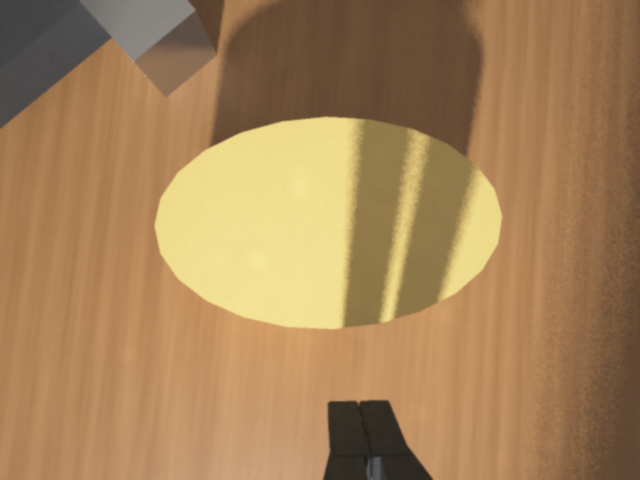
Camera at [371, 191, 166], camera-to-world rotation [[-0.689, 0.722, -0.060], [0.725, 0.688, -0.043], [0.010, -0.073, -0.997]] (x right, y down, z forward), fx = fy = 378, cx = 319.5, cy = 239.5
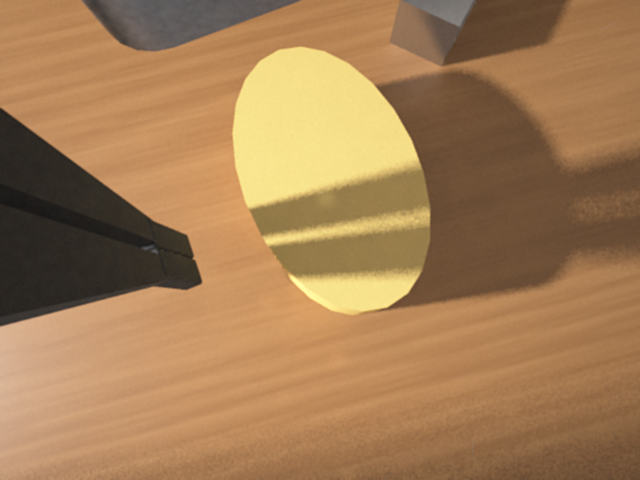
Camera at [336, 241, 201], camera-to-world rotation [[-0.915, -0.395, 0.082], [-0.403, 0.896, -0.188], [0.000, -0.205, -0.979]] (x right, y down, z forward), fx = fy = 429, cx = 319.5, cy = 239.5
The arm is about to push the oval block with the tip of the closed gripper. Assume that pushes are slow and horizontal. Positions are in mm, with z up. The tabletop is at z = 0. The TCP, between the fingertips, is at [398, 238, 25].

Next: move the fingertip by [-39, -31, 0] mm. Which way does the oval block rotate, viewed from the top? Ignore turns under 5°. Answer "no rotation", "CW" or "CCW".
CCW
